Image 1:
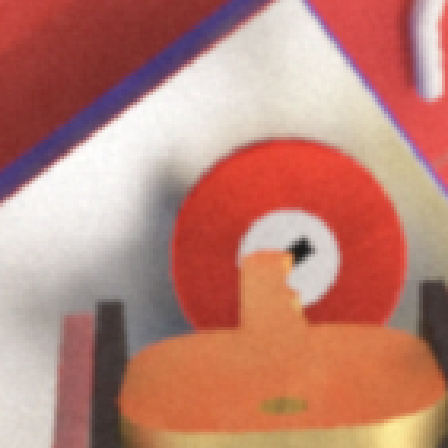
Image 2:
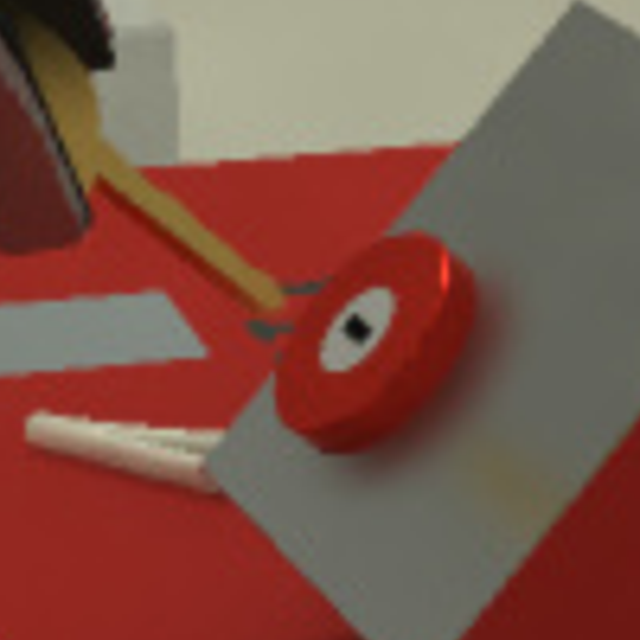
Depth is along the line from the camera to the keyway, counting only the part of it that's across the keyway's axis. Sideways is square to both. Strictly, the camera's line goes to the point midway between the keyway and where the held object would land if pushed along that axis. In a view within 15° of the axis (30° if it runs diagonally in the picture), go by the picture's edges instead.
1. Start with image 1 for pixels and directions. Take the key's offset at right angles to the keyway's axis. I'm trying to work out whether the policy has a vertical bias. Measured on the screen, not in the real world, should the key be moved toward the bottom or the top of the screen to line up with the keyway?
Bottom

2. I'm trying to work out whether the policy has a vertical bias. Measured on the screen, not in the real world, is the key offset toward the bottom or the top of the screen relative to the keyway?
Top

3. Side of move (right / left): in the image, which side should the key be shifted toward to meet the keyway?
Right

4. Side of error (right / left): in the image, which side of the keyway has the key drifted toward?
Left

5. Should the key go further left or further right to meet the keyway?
right

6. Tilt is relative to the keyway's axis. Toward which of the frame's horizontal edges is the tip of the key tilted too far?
Toward the top edge

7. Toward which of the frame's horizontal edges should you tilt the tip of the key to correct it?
Toward the bottom edge

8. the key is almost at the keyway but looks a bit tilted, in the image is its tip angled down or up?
its tip is angled up.

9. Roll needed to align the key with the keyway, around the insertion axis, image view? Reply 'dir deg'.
ccw 33
